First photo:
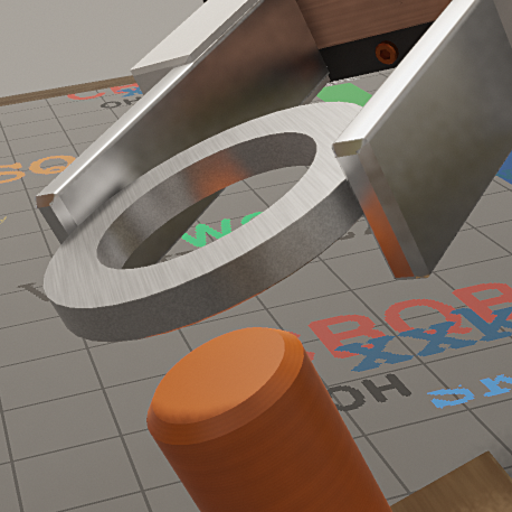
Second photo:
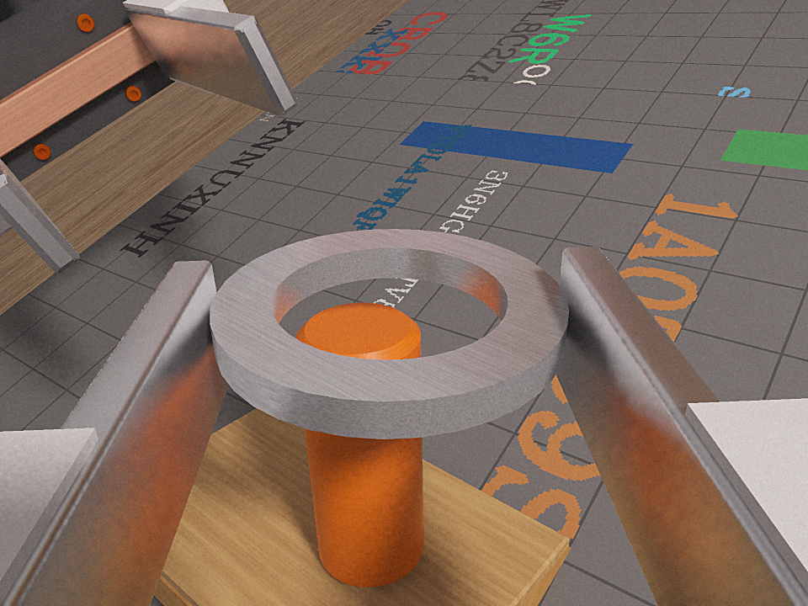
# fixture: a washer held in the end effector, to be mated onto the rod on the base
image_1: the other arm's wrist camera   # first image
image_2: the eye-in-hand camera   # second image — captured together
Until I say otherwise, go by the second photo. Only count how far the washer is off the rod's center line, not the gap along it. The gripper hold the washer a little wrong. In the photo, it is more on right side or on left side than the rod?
Right side

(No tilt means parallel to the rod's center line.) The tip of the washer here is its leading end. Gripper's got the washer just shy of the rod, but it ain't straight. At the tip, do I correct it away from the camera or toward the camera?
Toward

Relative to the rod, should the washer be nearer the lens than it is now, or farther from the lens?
Farther

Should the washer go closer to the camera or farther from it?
Farther
